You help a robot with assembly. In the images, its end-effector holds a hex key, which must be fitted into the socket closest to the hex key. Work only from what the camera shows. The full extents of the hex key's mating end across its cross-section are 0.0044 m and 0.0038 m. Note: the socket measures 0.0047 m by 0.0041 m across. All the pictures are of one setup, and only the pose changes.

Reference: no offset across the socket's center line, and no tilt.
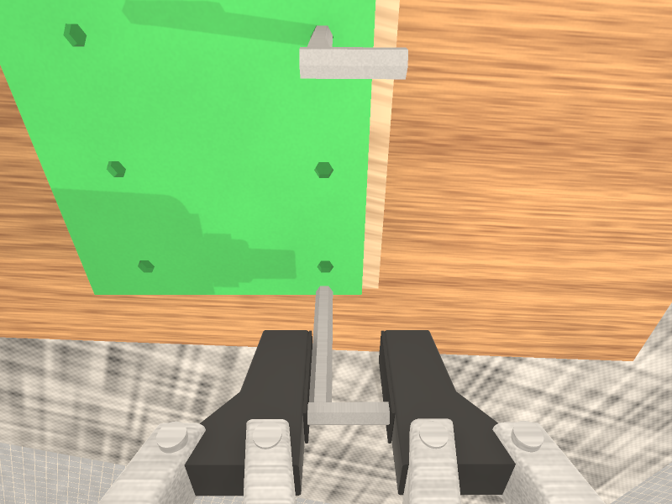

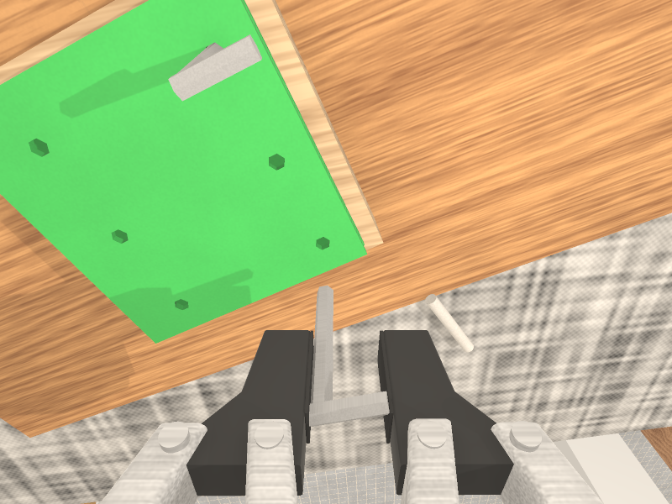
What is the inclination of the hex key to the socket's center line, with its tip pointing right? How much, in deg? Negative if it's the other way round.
5
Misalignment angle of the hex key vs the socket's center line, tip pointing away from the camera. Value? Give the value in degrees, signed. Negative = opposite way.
1
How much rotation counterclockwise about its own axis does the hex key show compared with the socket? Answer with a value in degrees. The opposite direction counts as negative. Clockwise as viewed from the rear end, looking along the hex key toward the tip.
-10
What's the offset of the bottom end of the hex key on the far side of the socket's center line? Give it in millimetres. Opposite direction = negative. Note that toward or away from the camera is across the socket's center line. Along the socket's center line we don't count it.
0.5
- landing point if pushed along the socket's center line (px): (319, 245)
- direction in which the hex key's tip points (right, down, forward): [-0.01, -0.55, 0.83]

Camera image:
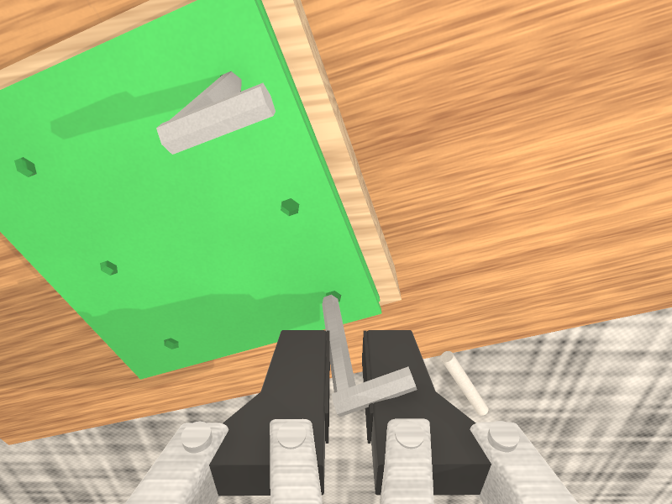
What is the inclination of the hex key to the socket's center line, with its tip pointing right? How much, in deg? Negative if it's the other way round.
-6
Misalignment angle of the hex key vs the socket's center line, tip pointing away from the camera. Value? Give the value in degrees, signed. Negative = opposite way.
10
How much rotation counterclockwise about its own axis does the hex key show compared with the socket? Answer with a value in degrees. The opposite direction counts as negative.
-1
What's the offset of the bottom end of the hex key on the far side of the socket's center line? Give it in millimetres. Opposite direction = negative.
-0.6
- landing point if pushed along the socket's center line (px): (329, 295)
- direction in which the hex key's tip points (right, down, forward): [-0.11, -0.40, 0.91]

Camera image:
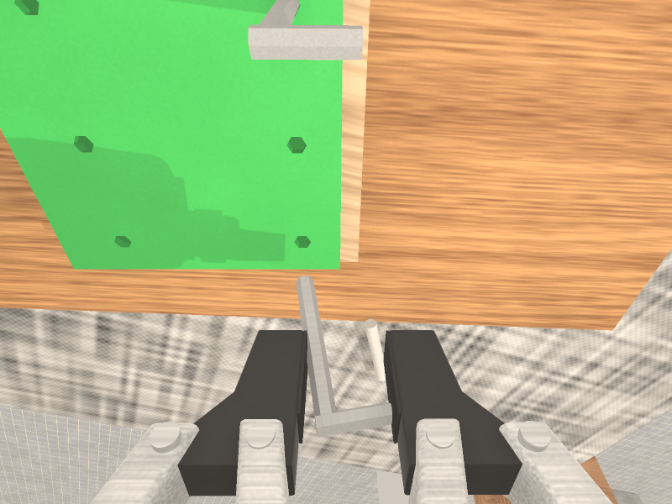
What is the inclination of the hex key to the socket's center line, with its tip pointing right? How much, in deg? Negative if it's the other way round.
-11
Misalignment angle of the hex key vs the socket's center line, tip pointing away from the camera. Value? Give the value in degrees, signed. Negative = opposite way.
-7
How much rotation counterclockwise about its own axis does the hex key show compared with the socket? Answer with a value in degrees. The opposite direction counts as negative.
0
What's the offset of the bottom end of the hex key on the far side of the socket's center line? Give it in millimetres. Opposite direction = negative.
0.0
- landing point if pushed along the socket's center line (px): (307, 242)
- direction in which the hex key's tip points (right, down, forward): [-0.18, -0.72, 0.67]

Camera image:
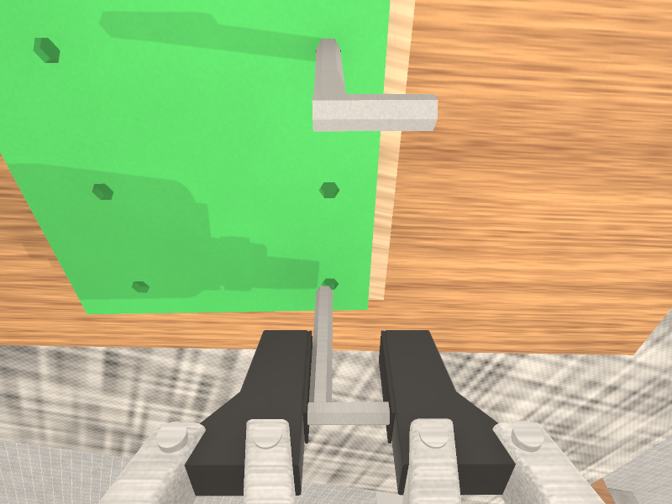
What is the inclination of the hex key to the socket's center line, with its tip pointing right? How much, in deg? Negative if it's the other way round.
1
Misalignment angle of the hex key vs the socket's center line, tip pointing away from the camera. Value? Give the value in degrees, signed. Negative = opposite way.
5
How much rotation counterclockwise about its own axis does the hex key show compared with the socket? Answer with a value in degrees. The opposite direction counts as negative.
0
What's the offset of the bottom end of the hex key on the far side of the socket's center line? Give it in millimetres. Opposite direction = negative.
-1.2
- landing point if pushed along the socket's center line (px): (324, 281)
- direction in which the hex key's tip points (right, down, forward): [-0.01, -0.55, 0.83]

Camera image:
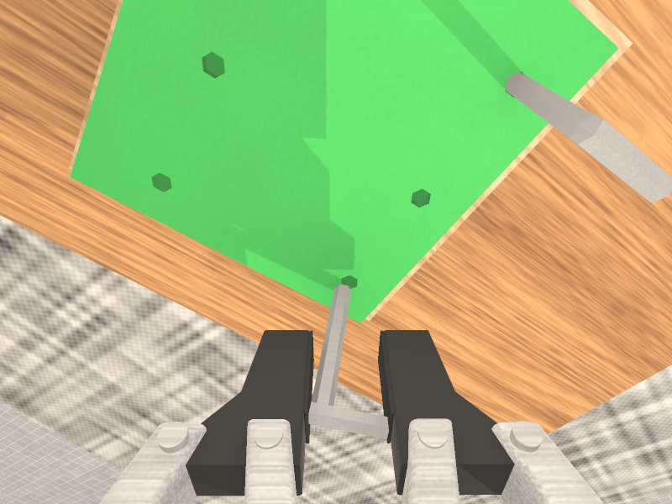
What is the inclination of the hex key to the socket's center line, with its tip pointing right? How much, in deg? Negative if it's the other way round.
6
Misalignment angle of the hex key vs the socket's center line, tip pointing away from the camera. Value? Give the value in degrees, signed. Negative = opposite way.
-2
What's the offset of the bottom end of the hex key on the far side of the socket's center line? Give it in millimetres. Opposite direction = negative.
1.7
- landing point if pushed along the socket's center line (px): (343, 287)
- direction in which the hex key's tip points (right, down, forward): [0.12, -0.58, 0.81]

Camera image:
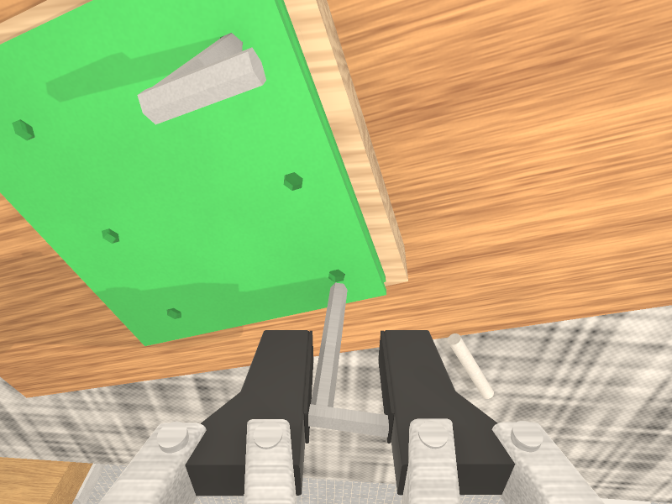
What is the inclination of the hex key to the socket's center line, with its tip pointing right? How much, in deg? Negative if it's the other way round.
2
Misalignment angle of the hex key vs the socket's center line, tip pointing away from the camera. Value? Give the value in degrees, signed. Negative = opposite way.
1
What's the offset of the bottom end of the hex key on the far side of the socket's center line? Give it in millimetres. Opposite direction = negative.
1.5
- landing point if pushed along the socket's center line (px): (339, 280)
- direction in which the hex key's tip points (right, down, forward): [0.10, -0.60, 0.79]

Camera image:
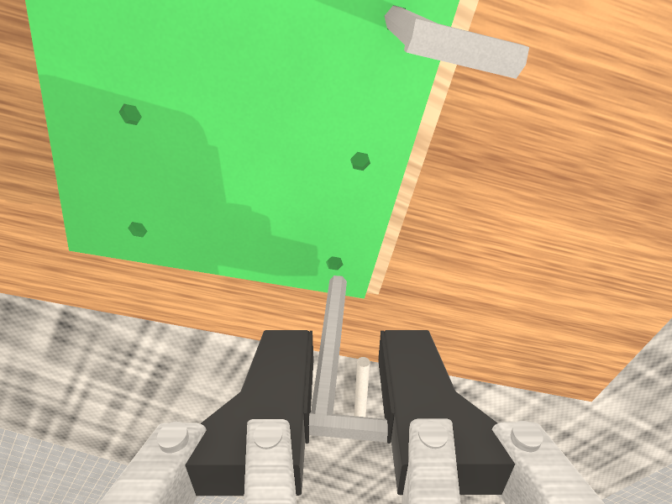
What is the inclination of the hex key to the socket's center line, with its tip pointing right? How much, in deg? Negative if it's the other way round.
6
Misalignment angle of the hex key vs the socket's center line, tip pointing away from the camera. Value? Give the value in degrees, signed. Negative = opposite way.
-13
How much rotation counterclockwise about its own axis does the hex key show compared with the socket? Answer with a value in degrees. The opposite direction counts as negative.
12
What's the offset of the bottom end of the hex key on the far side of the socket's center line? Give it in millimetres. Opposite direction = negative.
0.8
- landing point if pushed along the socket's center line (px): (338, 265)
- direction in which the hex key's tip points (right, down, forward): [0.09, -0.72, 0.69]
